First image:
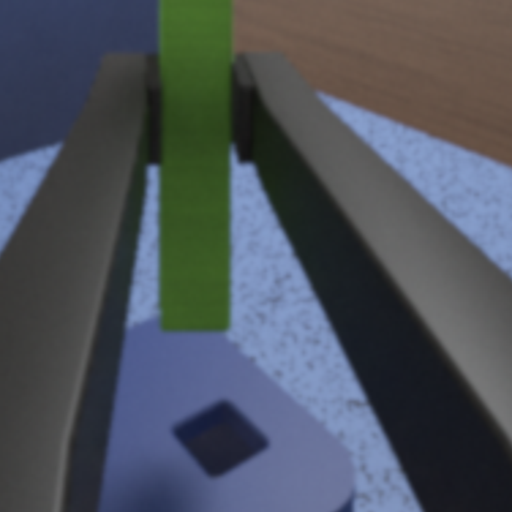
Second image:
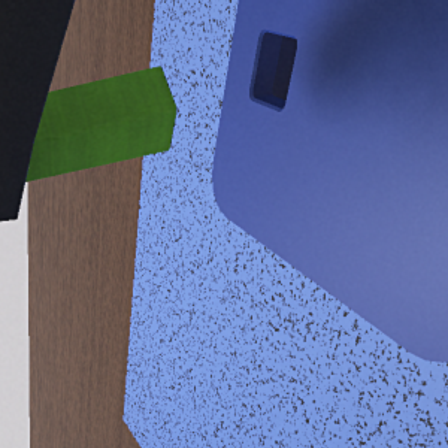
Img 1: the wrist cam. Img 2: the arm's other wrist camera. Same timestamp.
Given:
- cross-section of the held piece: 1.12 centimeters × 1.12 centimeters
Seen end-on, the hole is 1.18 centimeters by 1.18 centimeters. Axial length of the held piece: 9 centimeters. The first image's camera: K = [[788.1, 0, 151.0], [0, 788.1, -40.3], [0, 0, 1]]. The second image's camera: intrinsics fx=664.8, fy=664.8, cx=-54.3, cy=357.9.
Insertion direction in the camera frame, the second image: [0.99, -0.13, 0.08]
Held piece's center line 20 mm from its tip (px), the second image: (57, 133)
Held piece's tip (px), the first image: (193, 316)
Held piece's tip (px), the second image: (165, 108)
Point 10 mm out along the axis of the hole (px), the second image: (220, 75)
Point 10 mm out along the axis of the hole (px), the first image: (220, 384)
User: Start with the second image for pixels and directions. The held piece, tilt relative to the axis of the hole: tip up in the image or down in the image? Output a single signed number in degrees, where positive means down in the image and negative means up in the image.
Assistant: -7
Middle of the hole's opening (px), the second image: (271, 70)
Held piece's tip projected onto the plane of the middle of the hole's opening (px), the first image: (193, 424)
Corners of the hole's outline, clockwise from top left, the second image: (261, 31), (297, 39), (282, 110), (249, 97)
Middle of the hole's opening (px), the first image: (219, 436)
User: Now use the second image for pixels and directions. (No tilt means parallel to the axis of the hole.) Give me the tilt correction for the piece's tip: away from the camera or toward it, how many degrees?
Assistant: Away from the camera, 9°
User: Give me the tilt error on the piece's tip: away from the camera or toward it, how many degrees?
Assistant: Toward the camera, 9°
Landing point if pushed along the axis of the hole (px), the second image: (273, 98)
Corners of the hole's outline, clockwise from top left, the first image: (170, 428), (225, 398), (270, 444), (213, 478)
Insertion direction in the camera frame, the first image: [0.01, 0.98, 0.22]
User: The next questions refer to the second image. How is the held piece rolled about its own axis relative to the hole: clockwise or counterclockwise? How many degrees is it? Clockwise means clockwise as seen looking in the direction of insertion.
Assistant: Clockwise, 32 degrees
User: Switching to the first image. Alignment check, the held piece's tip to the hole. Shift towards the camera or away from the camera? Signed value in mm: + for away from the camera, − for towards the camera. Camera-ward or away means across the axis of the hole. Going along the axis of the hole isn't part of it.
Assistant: -2.3
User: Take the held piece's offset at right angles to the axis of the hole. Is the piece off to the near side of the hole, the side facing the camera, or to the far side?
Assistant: far
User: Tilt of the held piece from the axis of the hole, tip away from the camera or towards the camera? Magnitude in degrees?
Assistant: Towards, 11 degrees
